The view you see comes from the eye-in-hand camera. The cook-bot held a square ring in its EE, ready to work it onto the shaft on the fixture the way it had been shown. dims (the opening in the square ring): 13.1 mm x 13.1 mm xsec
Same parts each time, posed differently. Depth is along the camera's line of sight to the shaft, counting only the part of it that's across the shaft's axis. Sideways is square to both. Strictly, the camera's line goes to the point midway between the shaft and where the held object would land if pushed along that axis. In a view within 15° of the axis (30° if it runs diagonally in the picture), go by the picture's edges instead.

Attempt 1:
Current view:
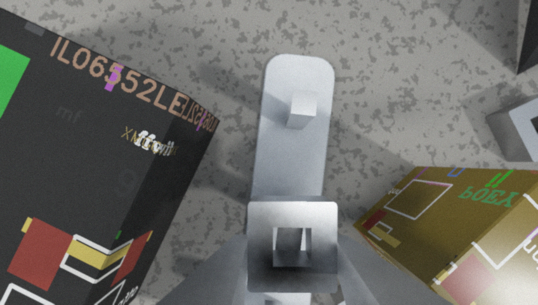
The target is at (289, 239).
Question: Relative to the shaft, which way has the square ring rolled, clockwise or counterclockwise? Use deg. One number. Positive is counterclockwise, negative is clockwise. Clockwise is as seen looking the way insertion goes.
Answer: 6
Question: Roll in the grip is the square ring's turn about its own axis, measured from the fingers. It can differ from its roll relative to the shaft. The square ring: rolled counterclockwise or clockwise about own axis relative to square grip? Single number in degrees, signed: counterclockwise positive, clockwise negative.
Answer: 0
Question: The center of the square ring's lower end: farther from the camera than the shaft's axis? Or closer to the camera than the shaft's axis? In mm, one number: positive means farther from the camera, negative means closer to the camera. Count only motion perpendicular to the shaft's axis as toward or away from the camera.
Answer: -2.1
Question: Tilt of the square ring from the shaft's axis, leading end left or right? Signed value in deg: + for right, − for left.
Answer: 0

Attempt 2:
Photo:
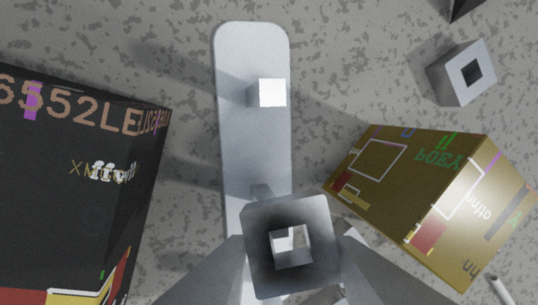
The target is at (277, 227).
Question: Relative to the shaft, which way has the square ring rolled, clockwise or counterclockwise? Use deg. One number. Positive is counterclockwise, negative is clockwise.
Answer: 9
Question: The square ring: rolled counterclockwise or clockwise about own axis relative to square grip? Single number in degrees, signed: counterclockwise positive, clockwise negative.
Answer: 12
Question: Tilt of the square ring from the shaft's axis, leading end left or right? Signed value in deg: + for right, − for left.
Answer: 6

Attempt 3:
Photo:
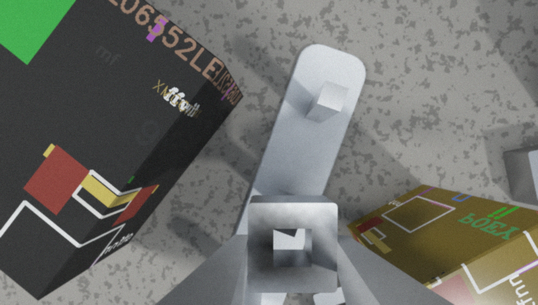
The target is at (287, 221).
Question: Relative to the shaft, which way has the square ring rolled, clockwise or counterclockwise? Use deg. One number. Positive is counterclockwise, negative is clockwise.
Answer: 20
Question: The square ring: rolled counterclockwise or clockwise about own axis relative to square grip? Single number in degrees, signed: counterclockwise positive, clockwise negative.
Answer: 0
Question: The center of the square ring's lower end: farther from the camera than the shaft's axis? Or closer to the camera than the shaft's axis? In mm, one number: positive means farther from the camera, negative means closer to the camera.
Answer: 3.4
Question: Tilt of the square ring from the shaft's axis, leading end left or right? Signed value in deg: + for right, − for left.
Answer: -2

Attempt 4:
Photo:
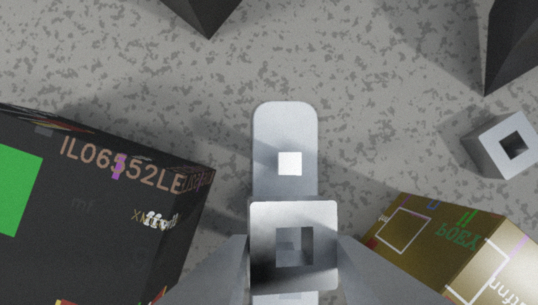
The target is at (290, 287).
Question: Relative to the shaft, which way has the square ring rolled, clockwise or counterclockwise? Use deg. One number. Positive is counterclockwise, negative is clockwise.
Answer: 0
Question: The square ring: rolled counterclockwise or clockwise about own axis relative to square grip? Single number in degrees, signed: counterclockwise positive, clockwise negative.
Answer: 0
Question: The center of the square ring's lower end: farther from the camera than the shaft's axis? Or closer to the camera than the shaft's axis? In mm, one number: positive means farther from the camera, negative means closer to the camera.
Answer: -27.9
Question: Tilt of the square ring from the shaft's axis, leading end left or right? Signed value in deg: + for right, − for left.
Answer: -9

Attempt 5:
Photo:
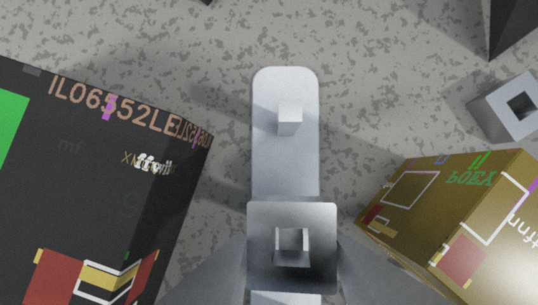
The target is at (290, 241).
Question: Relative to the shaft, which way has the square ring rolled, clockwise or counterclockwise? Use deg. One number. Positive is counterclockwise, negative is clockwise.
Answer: 0
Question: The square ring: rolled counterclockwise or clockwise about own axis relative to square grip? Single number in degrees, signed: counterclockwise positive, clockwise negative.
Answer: 0
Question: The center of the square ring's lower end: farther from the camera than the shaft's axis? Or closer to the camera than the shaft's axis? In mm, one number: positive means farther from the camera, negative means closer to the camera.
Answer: -4.1
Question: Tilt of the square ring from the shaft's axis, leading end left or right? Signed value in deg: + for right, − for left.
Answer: 6

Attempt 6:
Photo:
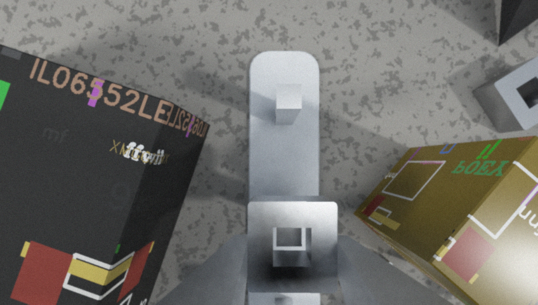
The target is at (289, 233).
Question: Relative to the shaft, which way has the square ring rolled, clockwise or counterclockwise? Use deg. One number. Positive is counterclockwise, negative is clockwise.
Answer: 0
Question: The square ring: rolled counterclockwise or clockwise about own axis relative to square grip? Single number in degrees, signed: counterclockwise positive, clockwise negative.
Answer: 0
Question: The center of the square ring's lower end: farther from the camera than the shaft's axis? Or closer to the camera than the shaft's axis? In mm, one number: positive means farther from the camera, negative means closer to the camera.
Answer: 0.0
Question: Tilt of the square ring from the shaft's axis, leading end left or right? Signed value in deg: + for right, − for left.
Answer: 0

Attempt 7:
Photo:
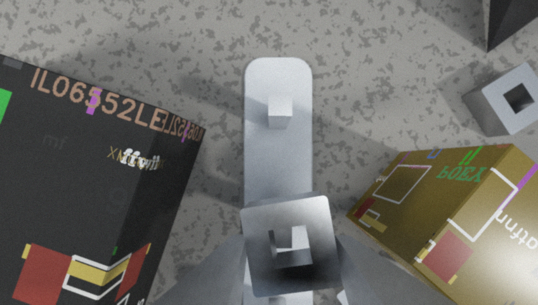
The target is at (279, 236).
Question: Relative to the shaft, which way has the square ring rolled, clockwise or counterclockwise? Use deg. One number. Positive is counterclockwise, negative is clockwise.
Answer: 10
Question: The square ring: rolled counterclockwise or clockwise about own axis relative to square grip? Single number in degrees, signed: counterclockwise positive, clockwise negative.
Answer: 10
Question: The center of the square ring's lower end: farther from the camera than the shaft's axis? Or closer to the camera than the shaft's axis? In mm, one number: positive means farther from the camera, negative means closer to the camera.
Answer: -1.4
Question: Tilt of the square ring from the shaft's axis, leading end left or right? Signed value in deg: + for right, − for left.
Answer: 4

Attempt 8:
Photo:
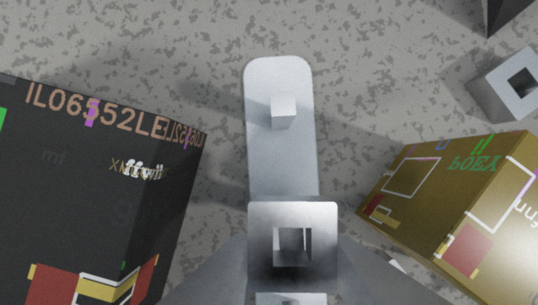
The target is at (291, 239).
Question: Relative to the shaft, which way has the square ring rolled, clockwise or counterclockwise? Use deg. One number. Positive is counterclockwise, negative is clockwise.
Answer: -4
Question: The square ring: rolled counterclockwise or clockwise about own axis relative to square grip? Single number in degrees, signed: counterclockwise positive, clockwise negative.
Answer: 0
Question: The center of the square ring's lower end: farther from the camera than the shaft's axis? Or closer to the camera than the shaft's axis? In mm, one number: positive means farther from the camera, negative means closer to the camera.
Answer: -2.8
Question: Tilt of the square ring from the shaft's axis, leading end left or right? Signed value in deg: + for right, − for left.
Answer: 0
